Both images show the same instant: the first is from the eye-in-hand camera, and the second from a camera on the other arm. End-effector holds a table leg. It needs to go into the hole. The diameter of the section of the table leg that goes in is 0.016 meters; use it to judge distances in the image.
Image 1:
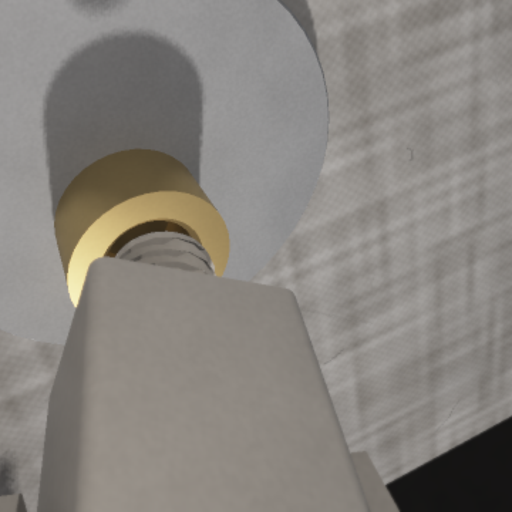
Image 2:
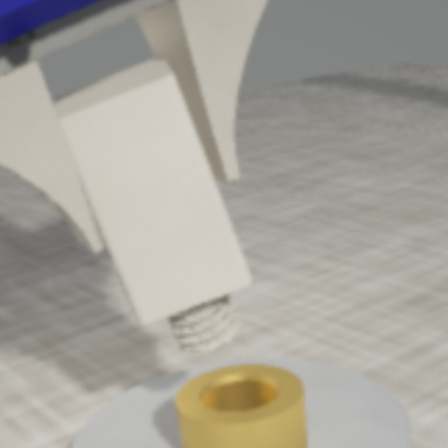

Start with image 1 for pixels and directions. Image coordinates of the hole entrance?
[152, 265]
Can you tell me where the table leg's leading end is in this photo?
[161, 271]
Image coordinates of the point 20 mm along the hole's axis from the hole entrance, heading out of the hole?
[192, 351]
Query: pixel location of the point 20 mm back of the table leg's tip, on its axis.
[172, 388]
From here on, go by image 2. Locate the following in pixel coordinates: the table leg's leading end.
[209, 334]
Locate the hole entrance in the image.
[239, 392]
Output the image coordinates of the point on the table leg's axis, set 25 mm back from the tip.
[172, 240]
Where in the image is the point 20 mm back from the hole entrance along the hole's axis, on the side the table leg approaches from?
[230, 311]
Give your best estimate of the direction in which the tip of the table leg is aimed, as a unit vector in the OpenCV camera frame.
[0.33, 0.79, 0.51]
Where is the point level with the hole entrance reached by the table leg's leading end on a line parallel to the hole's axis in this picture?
[215, 380]
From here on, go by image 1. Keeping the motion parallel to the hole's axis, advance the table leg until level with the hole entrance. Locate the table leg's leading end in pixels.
[139, 225]
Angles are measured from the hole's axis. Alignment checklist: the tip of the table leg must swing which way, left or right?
left
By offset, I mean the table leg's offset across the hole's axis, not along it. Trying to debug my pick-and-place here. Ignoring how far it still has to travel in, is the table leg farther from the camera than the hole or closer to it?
Closer
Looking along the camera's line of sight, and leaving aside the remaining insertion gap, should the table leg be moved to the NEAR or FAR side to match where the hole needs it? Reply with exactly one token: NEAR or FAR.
FAR
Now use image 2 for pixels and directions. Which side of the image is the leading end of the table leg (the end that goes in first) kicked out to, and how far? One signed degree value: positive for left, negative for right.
-12°
